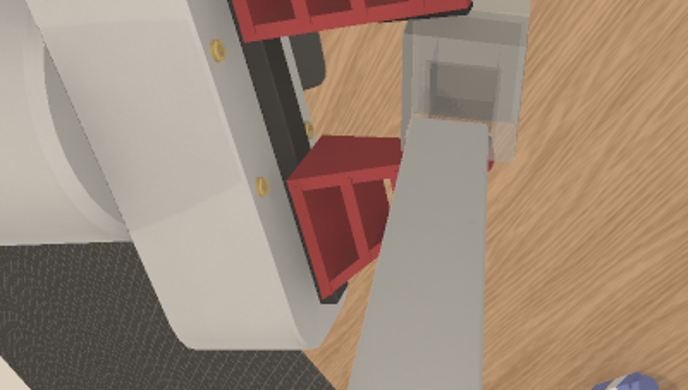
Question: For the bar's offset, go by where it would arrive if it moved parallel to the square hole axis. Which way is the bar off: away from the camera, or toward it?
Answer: toward

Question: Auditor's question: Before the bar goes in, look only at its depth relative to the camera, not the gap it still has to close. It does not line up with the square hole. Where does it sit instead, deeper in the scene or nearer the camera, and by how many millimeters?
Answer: Nearer the camera, 6 mm

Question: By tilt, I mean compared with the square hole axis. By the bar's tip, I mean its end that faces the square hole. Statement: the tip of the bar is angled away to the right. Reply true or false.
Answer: false

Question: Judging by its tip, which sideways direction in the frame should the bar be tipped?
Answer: Right

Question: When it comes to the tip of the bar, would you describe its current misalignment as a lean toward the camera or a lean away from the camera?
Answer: Away
